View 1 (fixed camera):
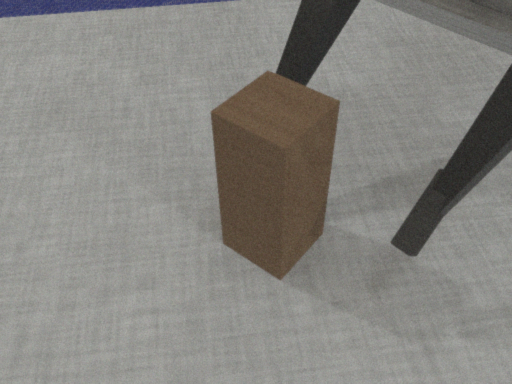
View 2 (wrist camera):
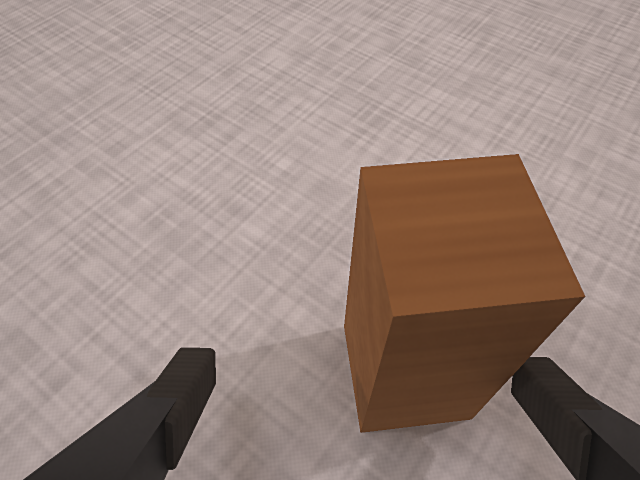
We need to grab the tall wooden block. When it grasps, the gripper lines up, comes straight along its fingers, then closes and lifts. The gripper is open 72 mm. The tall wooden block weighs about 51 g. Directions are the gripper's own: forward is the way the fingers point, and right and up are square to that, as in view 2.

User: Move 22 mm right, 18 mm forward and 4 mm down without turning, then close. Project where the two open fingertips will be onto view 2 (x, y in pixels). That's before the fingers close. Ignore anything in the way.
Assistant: (308, 354) and (565, 361)

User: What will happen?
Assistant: It's held firmly, and lifts cleanly.

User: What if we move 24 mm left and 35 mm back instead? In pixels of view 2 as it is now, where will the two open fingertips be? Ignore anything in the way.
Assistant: (38, 448) and (446, 460)

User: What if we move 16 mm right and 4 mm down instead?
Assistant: (281, 383) and (576, 392)
